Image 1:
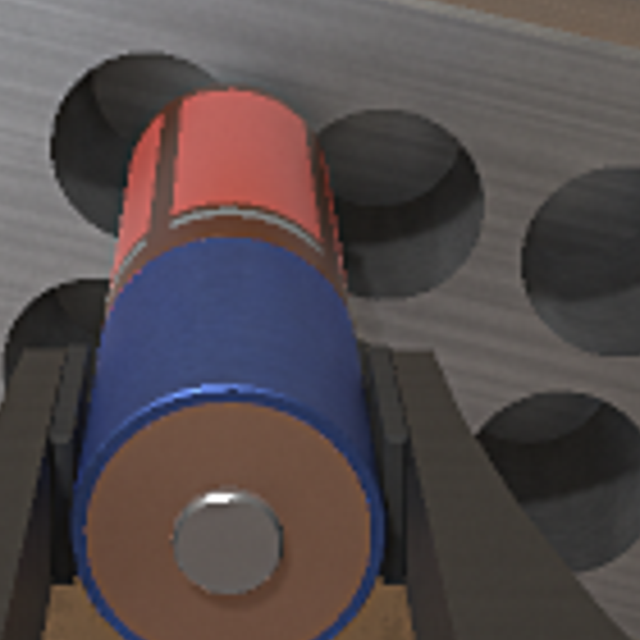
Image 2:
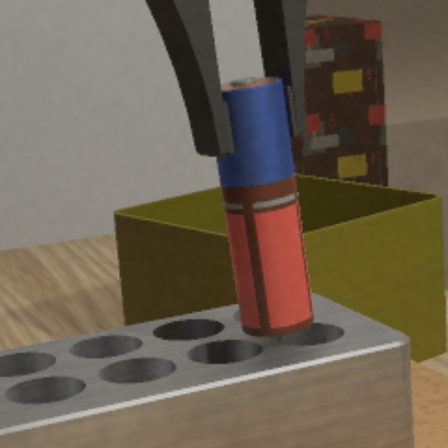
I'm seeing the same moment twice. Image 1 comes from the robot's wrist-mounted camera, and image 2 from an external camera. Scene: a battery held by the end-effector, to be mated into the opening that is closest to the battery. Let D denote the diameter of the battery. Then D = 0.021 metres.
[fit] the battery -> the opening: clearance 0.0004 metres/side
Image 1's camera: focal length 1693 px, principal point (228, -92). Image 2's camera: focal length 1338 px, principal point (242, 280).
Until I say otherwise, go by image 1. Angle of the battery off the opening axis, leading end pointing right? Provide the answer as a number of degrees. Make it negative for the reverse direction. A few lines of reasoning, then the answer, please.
Leading end at (228, 177)
50 mm back along its center line: (228, 395)
If it were straight, that would be at (187, 373)
The difference has a component of 45.7 px right
At about 12.9 px/mm, that's 45.7 / 12.9 = 3.5 mm
Its rear end leans asin(3.5 / 50) = 4° that way, so its leading end points left
=> -4

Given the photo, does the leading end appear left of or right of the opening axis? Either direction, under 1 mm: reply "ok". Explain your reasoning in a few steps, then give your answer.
Leading end at (228, 177), opening at (148, 148)
Gap along the axis ≈ 4.5 mm
Pushed straight in, it lands at (231, 164)
Its miss has a component of 83.4 px right
Scale that way ≈ 9.14 px/mm
Offset = 83.4 / 9.14 = 9.1 mm
=> right
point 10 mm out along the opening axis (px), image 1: (138, 176)
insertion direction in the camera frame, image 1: [0.06, -0.15, 0.99]
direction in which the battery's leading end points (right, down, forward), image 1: [0.00, -0.18, 0.98]
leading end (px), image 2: (278, 325)
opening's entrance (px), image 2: (307, 334)
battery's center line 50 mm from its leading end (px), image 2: (254, 155)
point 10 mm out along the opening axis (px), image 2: (305, 301)
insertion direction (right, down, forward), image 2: [0.07, 0.96, 0.26]
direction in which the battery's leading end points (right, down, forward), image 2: [0.14, 0.95, 0.27]
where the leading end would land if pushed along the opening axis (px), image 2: (279, 340)

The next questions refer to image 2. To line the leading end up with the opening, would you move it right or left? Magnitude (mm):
right, 8.1 mm

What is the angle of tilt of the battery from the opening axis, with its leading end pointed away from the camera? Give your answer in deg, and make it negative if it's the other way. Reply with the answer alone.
1

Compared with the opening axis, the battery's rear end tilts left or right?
left

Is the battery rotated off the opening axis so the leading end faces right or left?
right
